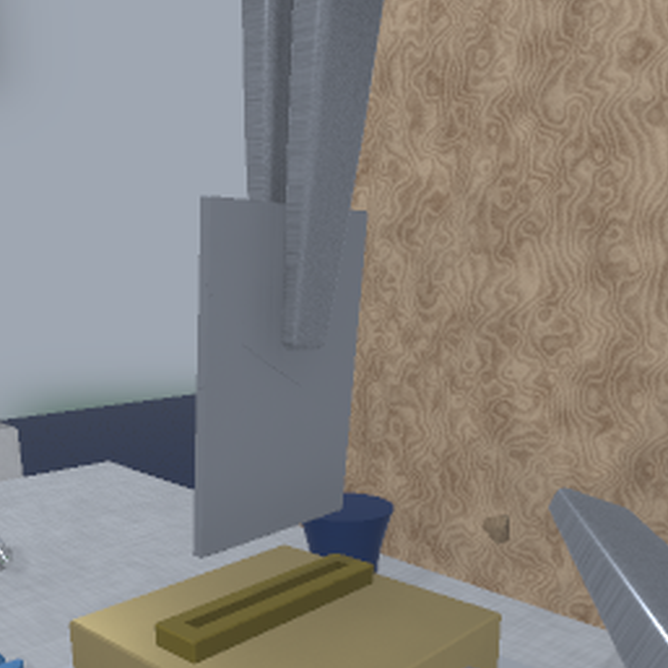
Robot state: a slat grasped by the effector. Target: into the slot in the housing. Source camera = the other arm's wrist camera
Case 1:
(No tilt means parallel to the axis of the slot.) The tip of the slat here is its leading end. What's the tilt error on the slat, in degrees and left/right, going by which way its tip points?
4° left
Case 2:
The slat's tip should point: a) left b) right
b
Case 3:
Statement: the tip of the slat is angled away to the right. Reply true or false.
false
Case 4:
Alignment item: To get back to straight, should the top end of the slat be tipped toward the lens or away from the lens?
The top end should be tipped 3° away from the lens.
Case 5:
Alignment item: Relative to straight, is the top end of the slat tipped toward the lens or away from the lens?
The top end is tipped 3° toward the lens.
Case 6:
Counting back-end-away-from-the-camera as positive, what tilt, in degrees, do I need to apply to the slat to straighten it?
3 degrees
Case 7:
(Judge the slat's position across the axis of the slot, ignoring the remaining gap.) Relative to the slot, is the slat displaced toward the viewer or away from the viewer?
Away from the viewer
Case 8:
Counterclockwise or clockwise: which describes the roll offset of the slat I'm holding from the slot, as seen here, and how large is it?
Counterclockwise, 3°.
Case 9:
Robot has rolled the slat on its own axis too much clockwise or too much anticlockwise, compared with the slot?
anticlockwise
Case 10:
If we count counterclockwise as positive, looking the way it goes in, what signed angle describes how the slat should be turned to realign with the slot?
-3°
